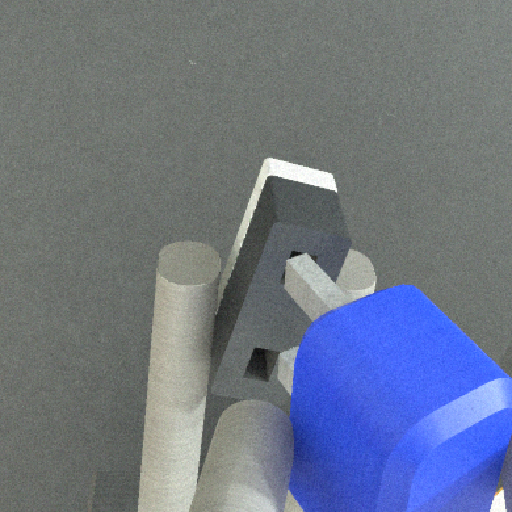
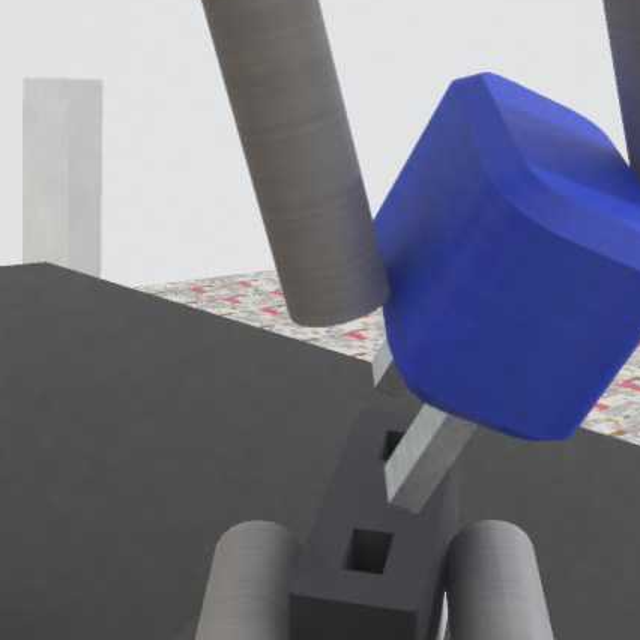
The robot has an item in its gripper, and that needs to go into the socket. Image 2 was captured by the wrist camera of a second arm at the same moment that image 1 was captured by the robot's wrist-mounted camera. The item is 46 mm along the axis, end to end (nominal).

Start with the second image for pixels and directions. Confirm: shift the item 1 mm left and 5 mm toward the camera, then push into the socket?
No. Swing the item's tail end 27 degrees left and 5 degrees away from the camera, pivoting on its tip. Roll it 18 degrees clockwise, as seen from its tail end. Then make that move, and slide it straight in.
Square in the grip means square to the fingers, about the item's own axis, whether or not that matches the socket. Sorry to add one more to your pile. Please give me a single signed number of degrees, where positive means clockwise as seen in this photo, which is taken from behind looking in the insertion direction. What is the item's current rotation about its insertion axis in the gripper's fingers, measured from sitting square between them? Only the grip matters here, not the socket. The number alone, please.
7
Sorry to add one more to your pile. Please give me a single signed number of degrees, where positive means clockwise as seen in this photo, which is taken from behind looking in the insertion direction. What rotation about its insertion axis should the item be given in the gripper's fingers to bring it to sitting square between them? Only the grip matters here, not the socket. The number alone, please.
-7
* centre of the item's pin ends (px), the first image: (290, 316)
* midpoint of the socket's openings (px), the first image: (279, 318)
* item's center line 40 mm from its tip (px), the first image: (428, 480)
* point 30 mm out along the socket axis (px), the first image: (294, 433)
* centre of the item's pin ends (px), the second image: (391, 432)
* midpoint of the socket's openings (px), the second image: (385, 494)
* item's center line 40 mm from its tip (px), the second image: (547, 186)
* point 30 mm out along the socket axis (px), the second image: (386, 283)
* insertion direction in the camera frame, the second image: [0.00, 0.94, 0.33]
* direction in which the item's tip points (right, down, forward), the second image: [-0.46, 0.81, 0.36]
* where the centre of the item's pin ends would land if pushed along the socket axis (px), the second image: (390, 471)
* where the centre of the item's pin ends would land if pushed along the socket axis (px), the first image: (287, 296)
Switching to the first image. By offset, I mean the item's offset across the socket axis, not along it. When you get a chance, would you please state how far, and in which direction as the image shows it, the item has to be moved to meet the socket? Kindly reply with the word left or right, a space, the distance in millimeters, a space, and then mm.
left 2 mm
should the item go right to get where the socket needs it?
no
